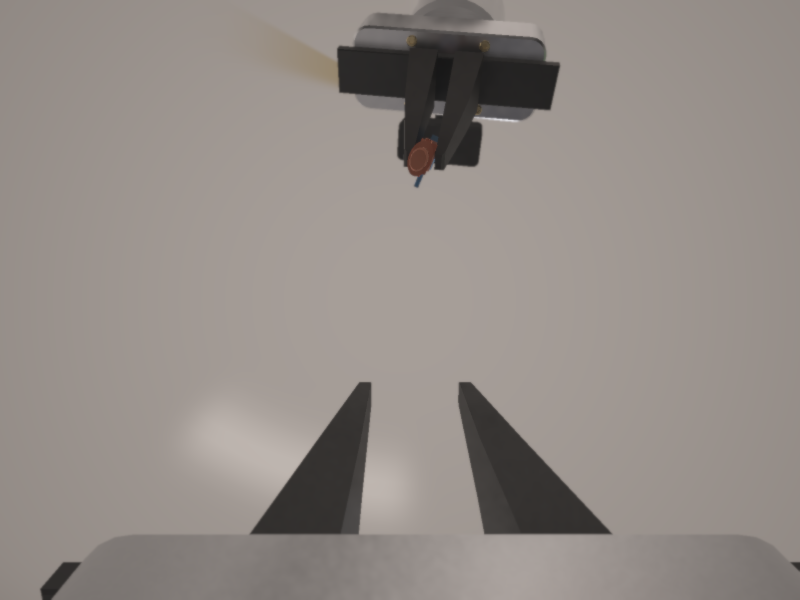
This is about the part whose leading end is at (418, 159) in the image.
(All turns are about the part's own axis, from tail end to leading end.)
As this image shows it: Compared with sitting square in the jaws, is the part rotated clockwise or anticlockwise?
clockwise
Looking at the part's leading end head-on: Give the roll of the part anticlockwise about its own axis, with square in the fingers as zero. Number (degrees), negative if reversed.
-18
